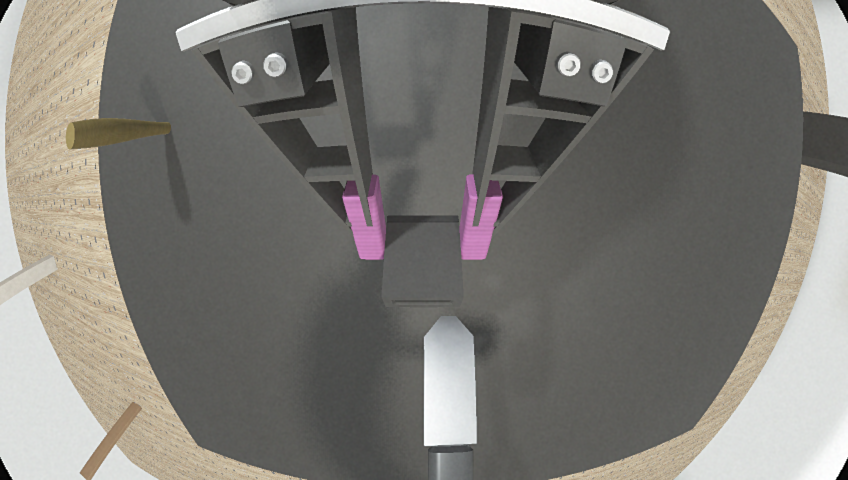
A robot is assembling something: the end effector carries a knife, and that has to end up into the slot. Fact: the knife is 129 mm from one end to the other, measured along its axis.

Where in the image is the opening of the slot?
(422, 302)
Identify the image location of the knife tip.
(448, 316)
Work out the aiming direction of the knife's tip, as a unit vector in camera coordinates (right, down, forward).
[0.00, -0.87, 0.49]
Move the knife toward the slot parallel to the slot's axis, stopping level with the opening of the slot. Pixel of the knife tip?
(448, 309)
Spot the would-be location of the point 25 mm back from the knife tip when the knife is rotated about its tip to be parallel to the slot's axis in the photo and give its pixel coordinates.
(449, 383)
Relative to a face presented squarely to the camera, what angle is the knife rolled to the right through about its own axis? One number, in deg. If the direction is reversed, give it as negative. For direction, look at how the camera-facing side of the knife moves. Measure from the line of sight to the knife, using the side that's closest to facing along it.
5.1
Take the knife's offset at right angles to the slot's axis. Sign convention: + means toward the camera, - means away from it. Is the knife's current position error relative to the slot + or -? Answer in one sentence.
The error is -.
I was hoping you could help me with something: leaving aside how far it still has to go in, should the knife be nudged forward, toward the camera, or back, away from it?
forward
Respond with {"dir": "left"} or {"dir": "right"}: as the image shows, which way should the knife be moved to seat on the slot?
{"dir": "left"}
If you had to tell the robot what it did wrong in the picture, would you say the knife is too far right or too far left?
I'd say it's too far right.
